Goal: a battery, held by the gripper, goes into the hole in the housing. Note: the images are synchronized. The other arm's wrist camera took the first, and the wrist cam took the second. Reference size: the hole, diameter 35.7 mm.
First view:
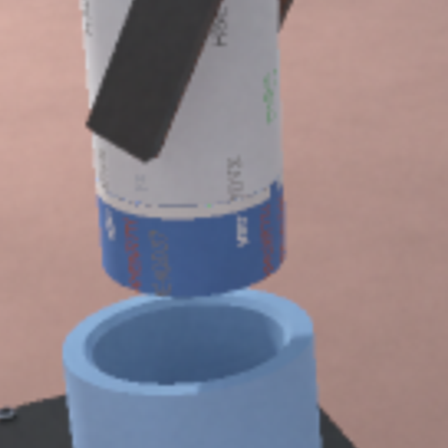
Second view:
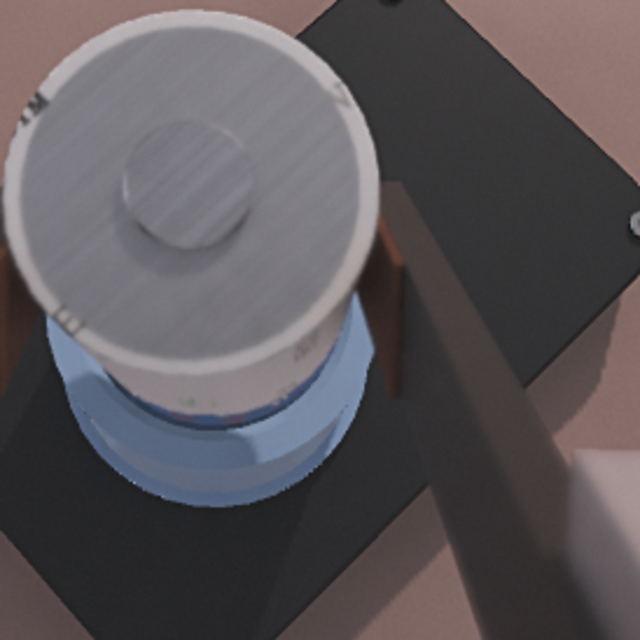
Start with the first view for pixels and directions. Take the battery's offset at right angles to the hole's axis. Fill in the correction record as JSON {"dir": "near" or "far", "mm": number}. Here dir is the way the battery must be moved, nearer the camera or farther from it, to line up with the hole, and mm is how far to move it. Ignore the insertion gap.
{"dir": "far", "mm": 1}

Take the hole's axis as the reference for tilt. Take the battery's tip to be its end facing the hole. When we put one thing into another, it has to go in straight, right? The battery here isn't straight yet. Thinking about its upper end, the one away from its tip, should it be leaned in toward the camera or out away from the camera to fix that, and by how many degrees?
Out away from the camera, 3 degrees.

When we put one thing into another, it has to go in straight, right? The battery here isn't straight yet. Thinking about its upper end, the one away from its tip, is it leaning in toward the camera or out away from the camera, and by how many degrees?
In toward the camera, 3 degrees.

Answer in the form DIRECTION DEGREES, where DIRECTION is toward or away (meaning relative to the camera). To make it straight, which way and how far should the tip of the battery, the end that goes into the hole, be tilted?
toward 3

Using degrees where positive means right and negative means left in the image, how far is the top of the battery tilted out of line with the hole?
2°

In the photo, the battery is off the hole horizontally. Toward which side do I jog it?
The left side

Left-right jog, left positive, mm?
2 mm
